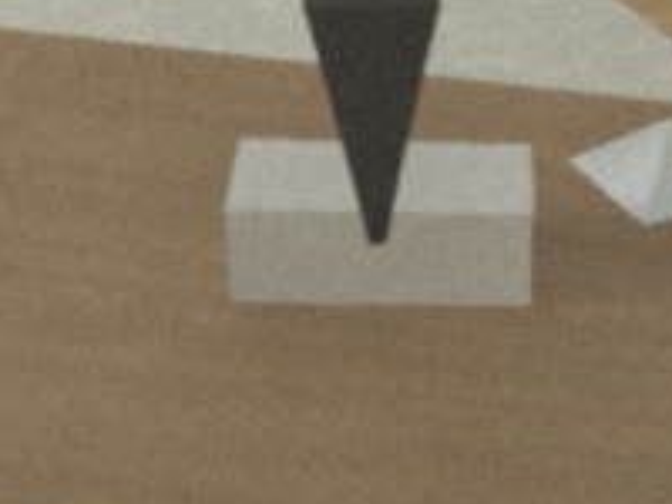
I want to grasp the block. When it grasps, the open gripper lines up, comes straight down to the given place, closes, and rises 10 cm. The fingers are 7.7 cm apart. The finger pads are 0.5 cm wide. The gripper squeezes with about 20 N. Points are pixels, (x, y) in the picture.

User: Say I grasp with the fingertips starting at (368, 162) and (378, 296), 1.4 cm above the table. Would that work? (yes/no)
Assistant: yes
